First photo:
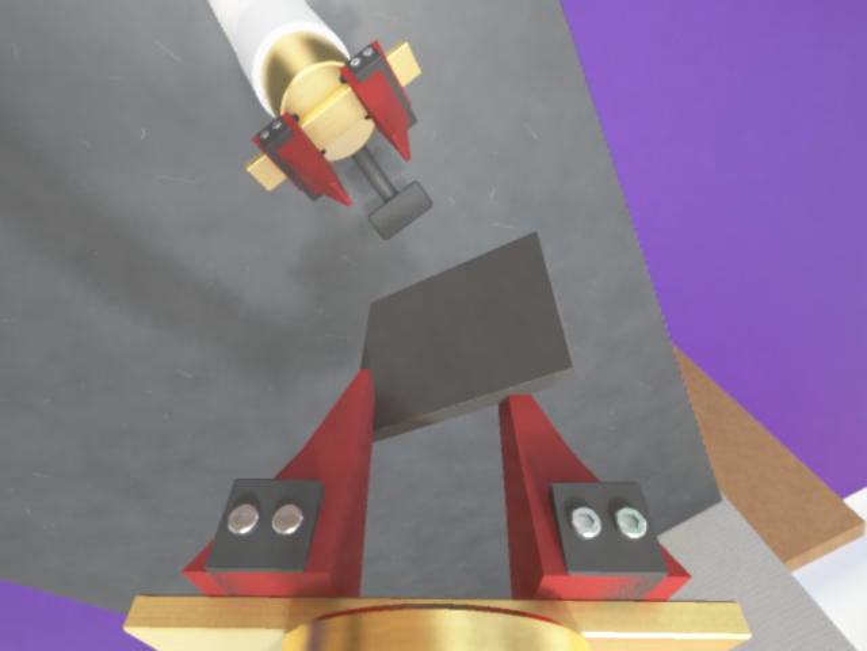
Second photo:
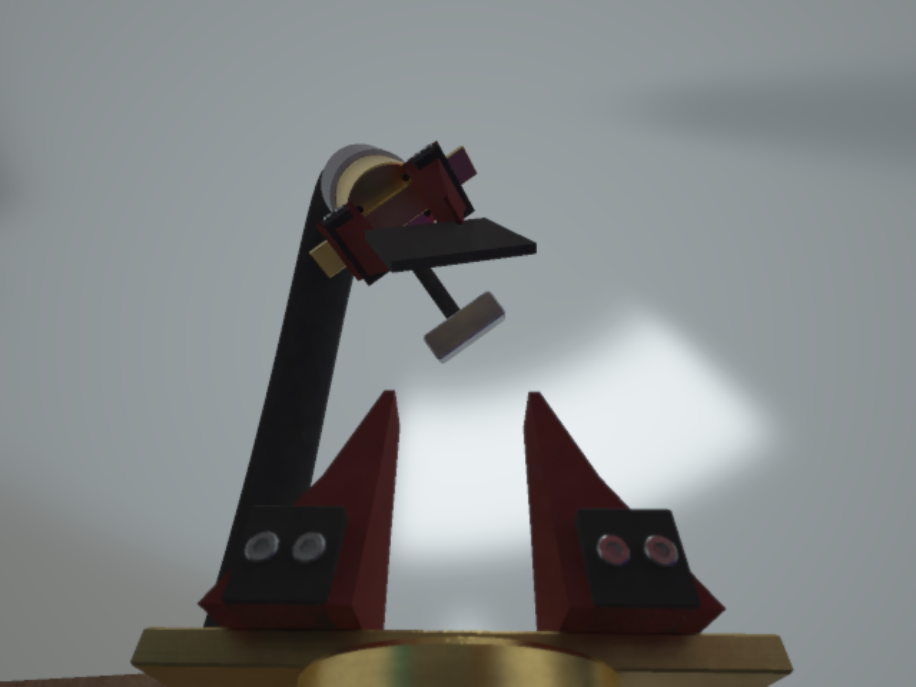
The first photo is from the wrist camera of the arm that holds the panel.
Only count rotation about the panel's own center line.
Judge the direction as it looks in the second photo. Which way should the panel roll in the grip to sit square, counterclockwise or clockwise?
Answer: counterclockwise

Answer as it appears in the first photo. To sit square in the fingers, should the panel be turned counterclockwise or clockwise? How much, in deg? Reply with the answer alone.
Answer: clockwise, 29°
